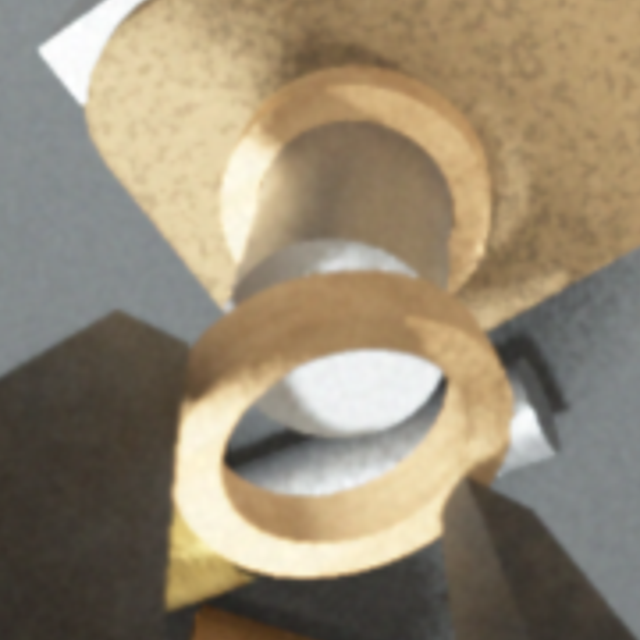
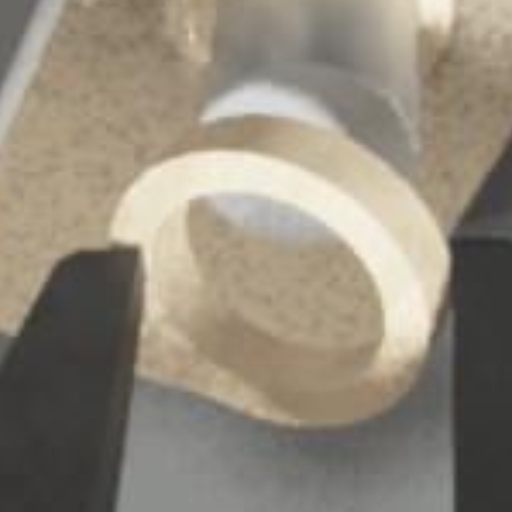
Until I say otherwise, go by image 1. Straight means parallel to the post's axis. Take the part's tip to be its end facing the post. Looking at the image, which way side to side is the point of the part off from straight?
Left
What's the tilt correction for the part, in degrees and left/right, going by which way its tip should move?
20° right
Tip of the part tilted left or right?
Left
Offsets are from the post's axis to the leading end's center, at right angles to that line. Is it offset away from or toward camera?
Toward
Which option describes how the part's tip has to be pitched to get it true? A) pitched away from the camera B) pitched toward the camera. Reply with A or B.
A
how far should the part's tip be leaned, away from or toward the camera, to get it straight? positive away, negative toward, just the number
+8°
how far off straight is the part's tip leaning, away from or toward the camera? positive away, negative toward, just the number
-8°
